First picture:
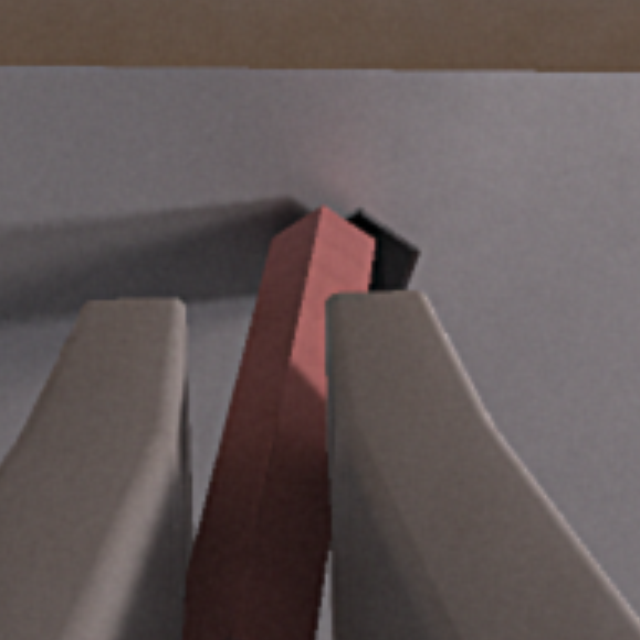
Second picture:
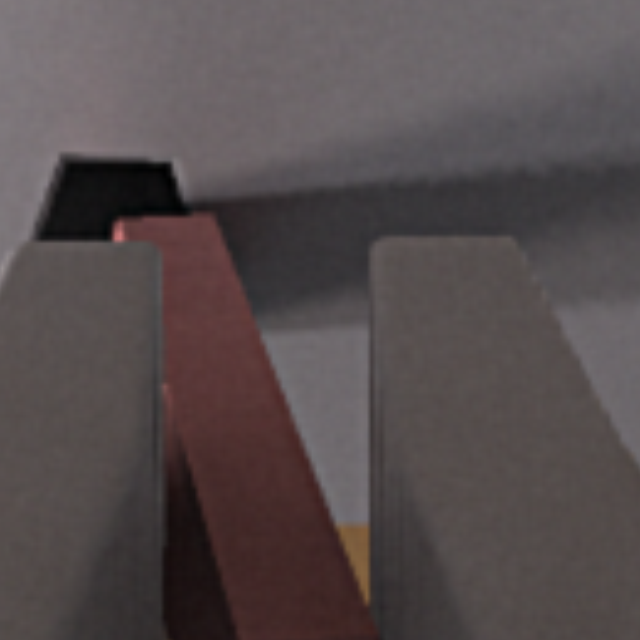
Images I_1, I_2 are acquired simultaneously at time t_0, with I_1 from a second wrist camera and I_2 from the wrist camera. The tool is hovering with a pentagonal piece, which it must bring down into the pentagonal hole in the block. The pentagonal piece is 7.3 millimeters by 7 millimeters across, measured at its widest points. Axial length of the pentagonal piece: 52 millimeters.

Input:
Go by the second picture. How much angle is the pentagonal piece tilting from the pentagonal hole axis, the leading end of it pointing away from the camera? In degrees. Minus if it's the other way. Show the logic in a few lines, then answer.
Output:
Leading end at (166, 278)
30 mm back along its center line: (236, 496)
If it were straight, that would be at (146, 563)
The difference has a component of 70.2 px closer to the camera
At about 23.87 px/mm, that's 70.2 / 23.87 = 2.9 mm
Its back end leans asin(2.9 / 30) = 6° that way, so its leading end points farther from the camera
Answer: 6
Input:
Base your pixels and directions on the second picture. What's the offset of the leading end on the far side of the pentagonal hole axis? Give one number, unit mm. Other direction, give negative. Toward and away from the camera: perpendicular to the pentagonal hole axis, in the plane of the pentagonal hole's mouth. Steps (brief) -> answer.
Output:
The second picture: leading end at (166, 278), pentagonal hole at (117, 231)
The first picture: leading end at (324, 253), pentagonal hole at (357, 269)
Let g be the gap along the axis, d the offset away from the second picture's camera, and s the offset to the right in the second picture
s ≈ 2.6 mm
In the second picture it looks 2.0 mm out along the axis: 0.35 g + 0.93 d - 0.02 s = 2.0
In the first picture it looks -1.4 mm out along the axis: 0.35 g - 0.92 d - 0.2 s = -1.4
Solving: g = 1.7 mm, d = 1.6 mm
Answer: 1.6
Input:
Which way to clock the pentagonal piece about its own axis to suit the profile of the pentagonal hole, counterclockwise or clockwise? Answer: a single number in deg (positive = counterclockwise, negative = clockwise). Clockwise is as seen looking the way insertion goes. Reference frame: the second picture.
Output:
-2
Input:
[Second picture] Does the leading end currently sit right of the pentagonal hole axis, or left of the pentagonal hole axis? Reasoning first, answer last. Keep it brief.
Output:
Leading end at (166, 278), pentagonal hole at (117, 231)
Gap along the axis ≈ 1.6 mm
Pushed straight in, it lands at (167, 266)
Its miss has a component of 53.1 px right
Scale that way ≈ 20.61 px/mm
Offset = 53.1 / 20.61 = 2.6 mm
Answer: right
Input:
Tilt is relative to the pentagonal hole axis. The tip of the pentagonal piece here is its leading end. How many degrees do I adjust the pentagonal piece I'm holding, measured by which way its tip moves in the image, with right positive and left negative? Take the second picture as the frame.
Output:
6°
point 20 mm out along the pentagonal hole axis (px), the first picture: (372, 379)
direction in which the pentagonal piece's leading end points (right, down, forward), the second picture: [-0.15, -0.10, 0.98]
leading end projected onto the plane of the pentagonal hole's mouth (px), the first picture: (323, 246)
